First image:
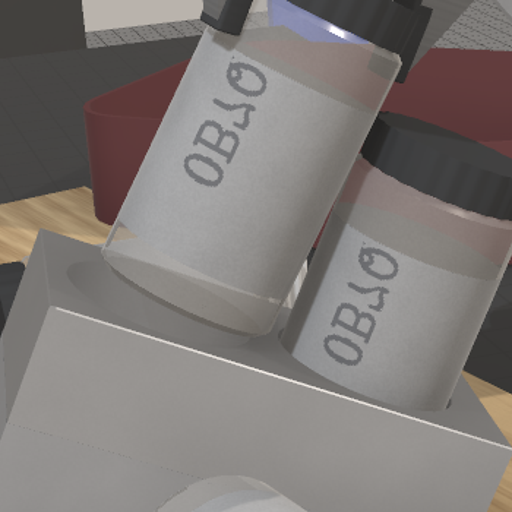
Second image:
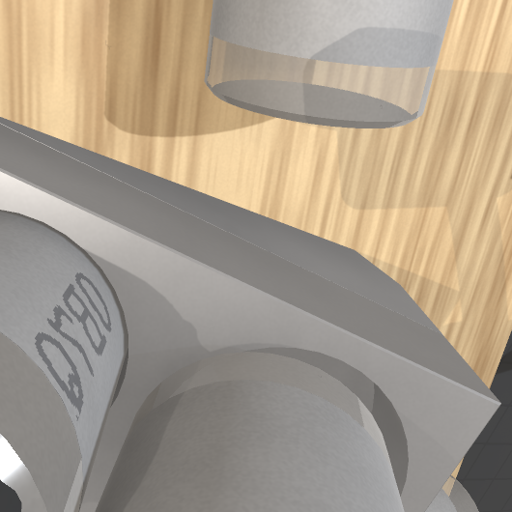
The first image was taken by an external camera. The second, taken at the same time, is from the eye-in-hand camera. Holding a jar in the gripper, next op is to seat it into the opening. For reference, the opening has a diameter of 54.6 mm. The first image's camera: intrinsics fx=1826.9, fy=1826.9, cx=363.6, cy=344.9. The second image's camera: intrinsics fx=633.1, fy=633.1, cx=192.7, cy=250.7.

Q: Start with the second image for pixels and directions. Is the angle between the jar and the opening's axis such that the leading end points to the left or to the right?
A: right
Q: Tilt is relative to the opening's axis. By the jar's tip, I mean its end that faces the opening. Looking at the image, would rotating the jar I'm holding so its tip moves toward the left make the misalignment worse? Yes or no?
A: No
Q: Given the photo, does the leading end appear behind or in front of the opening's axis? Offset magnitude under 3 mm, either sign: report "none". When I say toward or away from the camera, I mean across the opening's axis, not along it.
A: in front
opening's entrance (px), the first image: x=159, y=302
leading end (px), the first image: x=183, y=296
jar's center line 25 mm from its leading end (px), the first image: x=222, y=216
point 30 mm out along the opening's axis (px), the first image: x=196, y=205
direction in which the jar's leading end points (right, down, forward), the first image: [-0.44, 0.88, 0.18]
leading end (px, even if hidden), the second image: x=254, y=466
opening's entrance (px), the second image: x=276, y=466
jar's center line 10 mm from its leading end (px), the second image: x=252, y=498
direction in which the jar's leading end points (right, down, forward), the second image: [0.13, -0.28, 0.95]
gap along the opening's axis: 4.1 mm
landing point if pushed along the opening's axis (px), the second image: x=253, y=454
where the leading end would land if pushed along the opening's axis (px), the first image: x=178, y=309
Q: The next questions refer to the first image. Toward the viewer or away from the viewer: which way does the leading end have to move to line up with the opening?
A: toward
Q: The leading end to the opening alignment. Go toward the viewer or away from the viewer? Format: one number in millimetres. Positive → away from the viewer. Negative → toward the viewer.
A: -0.7
